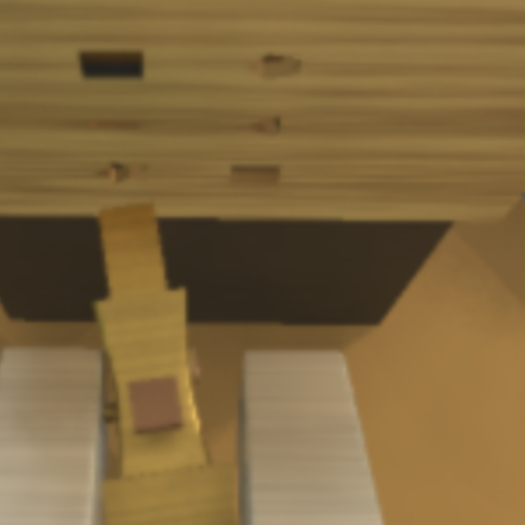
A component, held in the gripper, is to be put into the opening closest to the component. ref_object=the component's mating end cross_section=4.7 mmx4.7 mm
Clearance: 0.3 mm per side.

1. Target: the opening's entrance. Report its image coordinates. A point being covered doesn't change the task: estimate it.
[111, 64]
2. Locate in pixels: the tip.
[126, 214]
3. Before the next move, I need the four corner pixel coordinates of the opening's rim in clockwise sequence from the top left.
[77, 49], [142, 50], [144, 78], [82, 78]
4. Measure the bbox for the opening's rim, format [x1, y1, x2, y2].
[77, 49, 144, 78]
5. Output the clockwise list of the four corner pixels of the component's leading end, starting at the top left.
[98, 209], [153, 201], [154, 218], [101, 226]
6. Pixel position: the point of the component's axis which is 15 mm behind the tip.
[152, 385]
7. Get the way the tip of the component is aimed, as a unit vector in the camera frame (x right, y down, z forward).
[-0.15, -0.98, 0.11]
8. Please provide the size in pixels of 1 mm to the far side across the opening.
5.2
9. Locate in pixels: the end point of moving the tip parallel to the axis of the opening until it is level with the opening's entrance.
[129, 80]
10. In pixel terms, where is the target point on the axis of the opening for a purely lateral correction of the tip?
[109, 202]
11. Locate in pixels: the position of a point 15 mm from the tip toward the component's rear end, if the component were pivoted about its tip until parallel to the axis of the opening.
[123, 386]
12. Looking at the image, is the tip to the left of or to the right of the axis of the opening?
Right
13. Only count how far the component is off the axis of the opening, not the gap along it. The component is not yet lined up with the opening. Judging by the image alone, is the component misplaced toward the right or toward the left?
Toward the right
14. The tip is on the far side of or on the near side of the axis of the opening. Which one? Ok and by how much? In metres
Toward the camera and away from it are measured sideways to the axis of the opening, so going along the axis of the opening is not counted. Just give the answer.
0.0030 m to the far side
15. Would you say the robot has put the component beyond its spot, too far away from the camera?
Yes
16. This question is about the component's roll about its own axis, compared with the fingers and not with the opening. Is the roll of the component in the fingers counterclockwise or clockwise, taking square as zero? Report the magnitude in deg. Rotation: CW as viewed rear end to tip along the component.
Hard to tell from this view: probably between 5.0 deg clockwise and 25.0 deg counterclockwise. A closer look or another angle would help.
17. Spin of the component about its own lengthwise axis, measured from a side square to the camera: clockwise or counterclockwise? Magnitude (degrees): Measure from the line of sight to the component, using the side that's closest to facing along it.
Can't tell exactly from this view: somewhere between 20.0 deg clockwise and 10.0 deg counterclockwise. I'd look again from closer, or from another side.
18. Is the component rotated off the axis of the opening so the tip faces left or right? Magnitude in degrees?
9.2 deg left
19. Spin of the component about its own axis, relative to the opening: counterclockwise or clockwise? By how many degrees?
Hard to tell from this view: probably between 12.0 deg clockwise and 18.0 deg counterclockwise. A closer look or another angle would help.
